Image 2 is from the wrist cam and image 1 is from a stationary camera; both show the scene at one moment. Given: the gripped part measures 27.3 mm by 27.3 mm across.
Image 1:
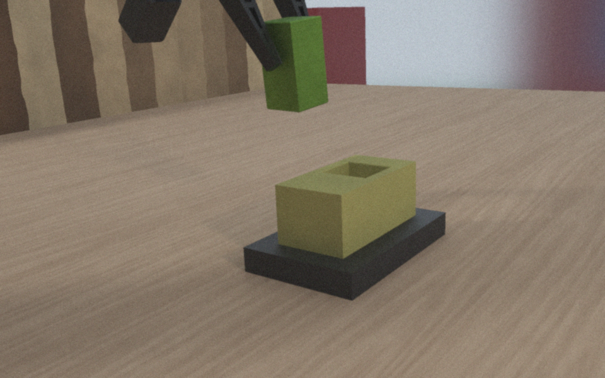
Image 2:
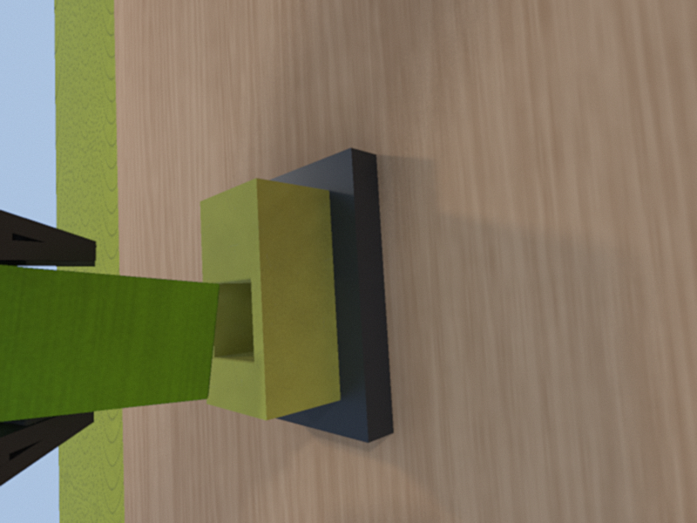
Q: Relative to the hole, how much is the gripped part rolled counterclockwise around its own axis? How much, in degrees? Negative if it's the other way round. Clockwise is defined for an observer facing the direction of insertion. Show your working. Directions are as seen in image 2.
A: Across its tip, its midline runs from x=185, y=384 to x=195, y=284
Matched to the hole, that would run from x=187, y=385 to x=193, y=284
So it's rolled about 6° clockwise
Final answer: -6
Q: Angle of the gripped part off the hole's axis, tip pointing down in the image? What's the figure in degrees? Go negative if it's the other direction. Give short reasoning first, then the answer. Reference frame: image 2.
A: Tip at x=190, y=334
30 mm back along its center line: x=56, y=334
If it were straight, that would be at x=55, y=347
The difference has a component of 13.7 px up in the image
At about 4.72 px/mm, that's 13.7 / 4.72 = 2.9 mm
Its tail end leans asin(2.9 / 30) = 6° that way, so its tip points down in the image
Final answer: 6
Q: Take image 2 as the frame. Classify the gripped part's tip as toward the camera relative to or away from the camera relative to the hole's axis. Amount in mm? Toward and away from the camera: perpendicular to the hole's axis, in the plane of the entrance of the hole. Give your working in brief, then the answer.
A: Image 2: tip at x=190, y=334, hole at x=230, y=320
Image 1: tip at x=297, y=106, hole at x=356, y=169
Let g be the gap along the axis, d the offset away from image 2's camera, and s the offset downward in image 2
s ≈ 3.1 mm
In image 2 it looks 10.3 mm out along the axis: 0.87 g + 0.49 d = 10.3
In image 1 it looks -35.7 mm across the axis (right is positive): 0.88 d + 0.48 s = -35.7
Solving: g = 35.6 mm, d = -42.3 mm
Final answer: toward, 42.3 mm
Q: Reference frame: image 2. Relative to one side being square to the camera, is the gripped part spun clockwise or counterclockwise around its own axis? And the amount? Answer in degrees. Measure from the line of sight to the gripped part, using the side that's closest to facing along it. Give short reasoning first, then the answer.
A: Across its tip, its midline runs from x=185, y=384 to x=195, y=284
Square to the camera, that would run from x=187, y=385 to x=193, y=284
So it's rolled about 7° clockwise
Final answer: clockwise, 7 degrees
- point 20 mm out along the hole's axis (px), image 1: x=355, y=136
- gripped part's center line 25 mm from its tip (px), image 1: x=293, y=65
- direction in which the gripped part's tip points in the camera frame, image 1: [0.10, 0.93, 0.34]
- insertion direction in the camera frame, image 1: [0.04, 0.96, 0.27]
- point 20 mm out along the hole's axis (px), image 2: x=179, y=324
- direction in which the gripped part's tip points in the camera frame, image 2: [0.72, 0.11, 0.69]
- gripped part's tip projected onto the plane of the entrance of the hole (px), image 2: x=299, y=322
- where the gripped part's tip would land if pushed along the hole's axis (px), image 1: x=300, y=161
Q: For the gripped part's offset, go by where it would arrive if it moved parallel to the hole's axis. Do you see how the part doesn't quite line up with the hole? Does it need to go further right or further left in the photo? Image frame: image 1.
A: It needs to go further right.
